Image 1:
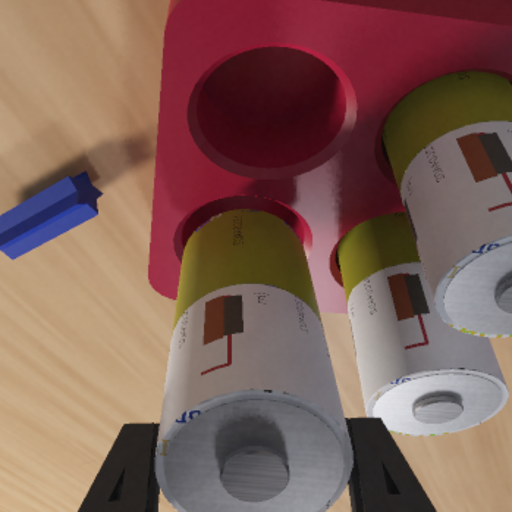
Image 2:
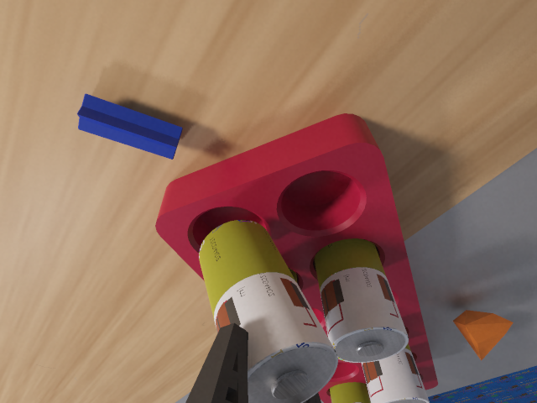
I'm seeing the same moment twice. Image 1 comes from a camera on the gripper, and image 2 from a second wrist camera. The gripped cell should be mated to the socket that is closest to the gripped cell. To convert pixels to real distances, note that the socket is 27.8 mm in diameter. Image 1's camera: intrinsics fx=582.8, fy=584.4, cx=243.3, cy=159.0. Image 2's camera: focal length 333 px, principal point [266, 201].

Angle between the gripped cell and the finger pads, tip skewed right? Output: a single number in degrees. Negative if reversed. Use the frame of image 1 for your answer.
-1
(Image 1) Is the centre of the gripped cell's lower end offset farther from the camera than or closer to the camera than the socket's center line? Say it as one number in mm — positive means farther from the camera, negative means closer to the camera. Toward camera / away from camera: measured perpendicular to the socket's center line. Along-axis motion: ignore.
-2.9
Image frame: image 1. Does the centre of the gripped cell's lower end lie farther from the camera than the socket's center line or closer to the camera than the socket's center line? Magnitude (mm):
Closer, 2.9 mm
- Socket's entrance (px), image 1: [243, 244]
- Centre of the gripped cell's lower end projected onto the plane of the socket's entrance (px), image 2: [236, 234]
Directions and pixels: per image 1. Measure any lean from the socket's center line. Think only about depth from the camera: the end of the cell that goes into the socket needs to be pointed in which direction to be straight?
Toward the camera
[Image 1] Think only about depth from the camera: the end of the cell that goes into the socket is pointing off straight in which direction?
Away from the camera
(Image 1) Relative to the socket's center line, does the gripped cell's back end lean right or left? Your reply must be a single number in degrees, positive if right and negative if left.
1
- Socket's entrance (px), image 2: [229, 236]
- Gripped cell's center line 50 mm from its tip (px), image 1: [254, 469]
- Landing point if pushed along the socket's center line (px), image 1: [243, 236]
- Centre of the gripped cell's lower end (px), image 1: [244, 263]
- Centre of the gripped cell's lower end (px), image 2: [235, 250]
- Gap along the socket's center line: 7.6 mm
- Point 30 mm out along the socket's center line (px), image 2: [225, 310]
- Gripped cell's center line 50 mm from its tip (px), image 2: [288, 382]
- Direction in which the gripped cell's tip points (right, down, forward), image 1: [-0.03, -0.37, 0.93]
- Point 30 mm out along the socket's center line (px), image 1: [245, 370]
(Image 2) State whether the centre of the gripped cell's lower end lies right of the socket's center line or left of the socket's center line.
Right
